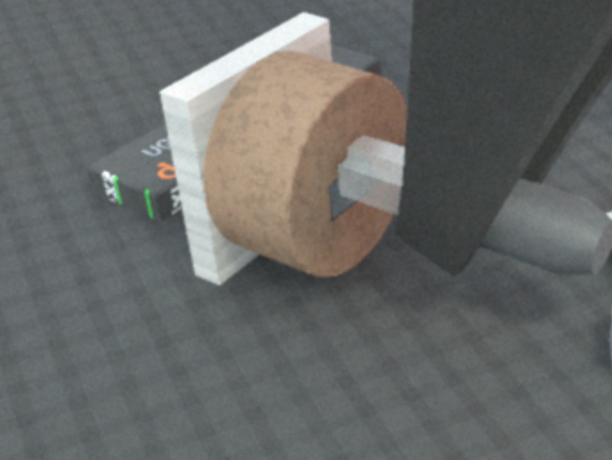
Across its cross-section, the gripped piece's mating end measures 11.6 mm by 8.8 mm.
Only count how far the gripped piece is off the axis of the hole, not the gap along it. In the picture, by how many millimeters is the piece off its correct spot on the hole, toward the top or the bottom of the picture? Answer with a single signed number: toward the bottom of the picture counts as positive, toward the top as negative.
-4 mm
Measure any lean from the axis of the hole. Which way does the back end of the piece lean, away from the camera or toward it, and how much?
Away from the camera, 3 degrees.
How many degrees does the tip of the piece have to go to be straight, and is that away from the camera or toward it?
3°, away from the camera
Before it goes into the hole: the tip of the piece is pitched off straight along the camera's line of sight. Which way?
Toward the lens
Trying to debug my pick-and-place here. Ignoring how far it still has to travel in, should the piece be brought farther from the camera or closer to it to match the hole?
Farther
